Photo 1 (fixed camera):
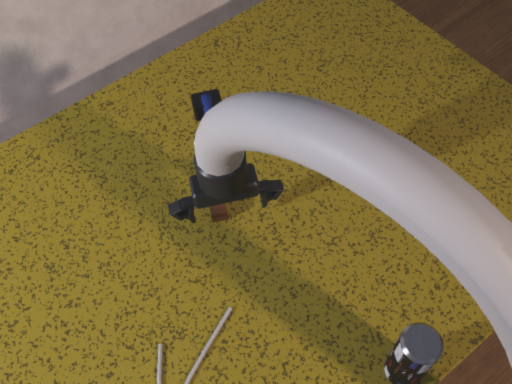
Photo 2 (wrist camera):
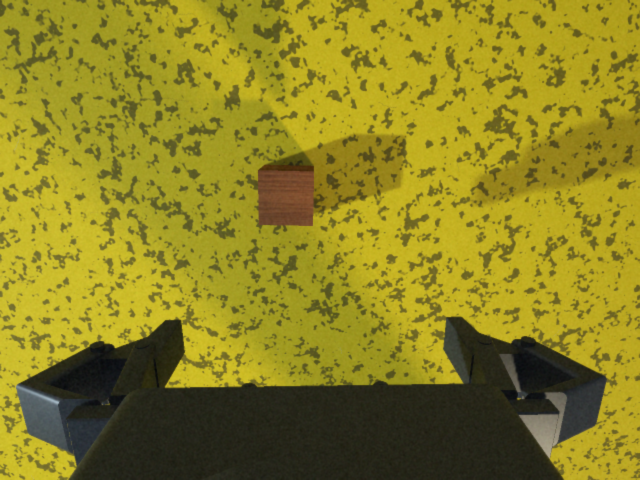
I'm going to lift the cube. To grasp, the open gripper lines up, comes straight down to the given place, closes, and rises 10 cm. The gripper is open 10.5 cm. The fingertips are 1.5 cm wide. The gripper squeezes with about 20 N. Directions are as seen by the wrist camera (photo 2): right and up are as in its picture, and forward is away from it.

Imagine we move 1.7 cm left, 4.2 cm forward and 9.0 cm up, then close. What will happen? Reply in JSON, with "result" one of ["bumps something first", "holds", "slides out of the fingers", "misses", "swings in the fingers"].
{"result": "misses"}
